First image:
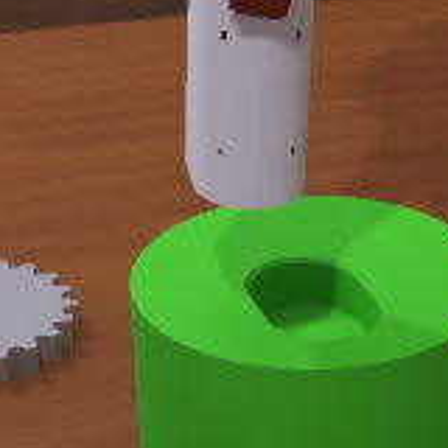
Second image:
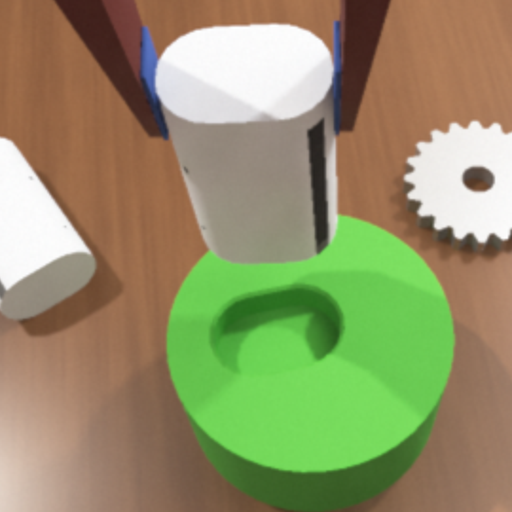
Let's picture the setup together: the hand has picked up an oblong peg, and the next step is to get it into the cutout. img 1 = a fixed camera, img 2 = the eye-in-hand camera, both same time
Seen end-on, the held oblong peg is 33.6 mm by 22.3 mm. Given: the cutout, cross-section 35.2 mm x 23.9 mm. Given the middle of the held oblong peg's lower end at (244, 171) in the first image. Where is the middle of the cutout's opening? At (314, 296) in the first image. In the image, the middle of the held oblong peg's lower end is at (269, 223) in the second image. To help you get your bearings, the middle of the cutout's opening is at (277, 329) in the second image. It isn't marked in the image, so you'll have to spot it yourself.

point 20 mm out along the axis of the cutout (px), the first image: (313, 212)
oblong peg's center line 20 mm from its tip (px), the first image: (247, 80)
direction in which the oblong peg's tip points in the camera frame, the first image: [-0.10, 0.84, 0.53]
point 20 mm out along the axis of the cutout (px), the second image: (272, 293)
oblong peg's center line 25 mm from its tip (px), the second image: (259, 166)
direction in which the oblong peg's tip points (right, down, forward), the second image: [0.05, 0.40, 0.92]
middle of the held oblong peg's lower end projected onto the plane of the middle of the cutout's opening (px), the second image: (276, 283)
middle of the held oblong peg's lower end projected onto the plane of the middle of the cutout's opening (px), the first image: (248, 302)

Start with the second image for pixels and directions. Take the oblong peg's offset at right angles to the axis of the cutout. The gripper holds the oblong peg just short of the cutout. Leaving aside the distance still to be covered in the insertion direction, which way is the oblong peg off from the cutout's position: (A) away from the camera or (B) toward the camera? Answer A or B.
A

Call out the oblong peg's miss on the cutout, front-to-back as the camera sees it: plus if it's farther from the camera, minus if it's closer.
+14 mm

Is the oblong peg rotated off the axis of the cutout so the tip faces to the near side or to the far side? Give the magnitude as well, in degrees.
3° to the far side

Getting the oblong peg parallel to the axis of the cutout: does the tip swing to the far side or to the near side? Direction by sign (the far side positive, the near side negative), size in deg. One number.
-3

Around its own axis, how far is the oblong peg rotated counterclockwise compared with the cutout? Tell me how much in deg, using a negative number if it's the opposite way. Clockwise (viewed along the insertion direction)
-11

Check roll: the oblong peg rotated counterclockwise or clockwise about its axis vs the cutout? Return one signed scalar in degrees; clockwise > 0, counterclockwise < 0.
+11

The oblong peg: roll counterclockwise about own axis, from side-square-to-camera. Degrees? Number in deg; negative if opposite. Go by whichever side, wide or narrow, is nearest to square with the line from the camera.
-8

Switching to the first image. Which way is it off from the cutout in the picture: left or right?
Left

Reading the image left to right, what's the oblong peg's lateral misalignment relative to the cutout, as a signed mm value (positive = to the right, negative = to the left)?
-14 mm
